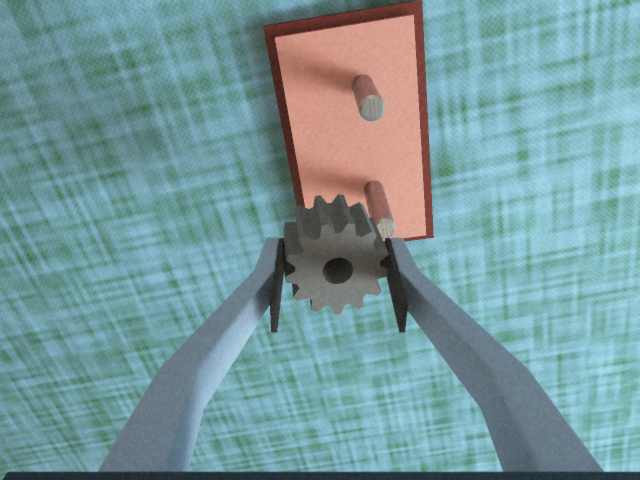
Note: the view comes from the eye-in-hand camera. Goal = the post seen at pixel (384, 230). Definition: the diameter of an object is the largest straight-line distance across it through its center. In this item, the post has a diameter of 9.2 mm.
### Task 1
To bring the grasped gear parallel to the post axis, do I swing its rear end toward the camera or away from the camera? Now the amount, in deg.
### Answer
Toward, 1 degree
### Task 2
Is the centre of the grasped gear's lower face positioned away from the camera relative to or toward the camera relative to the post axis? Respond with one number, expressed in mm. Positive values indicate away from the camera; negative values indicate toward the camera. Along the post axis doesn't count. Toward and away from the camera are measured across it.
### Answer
-6.8
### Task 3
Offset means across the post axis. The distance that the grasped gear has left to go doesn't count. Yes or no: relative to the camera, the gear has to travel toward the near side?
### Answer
No
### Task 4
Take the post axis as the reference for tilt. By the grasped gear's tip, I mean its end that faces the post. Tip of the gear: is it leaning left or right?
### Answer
Left.
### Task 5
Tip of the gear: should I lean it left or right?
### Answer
Right.
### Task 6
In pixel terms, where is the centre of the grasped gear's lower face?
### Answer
[329, 237]
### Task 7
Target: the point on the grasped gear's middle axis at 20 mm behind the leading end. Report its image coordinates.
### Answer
[336, 265]
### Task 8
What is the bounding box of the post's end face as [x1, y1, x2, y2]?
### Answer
[375, 221, 393, 238]
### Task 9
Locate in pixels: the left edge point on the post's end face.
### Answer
[375, 231]
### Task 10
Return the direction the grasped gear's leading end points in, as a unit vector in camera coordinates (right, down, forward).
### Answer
[-0.10, -0.47, 0.88]
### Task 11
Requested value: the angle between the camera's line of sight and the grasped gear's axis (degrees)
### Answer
29 degrees
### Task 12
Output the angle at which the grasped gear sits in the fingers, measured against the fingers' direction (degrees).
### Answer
6 degrees
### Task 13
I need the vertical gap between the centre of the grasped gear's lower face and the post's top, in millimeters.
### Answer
12.2 mm
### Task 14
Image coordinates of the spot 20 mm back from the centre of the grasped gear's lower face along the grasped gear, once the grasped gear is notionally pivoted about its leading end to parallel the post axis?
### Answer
[330, 265]
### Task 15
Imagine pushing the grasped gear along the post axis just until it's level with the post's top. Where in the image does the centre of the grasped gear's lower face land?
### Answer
[328, 222]
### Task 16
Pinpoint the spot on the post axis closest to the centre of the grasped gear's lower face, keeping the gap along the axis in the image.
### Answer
[388, 244]
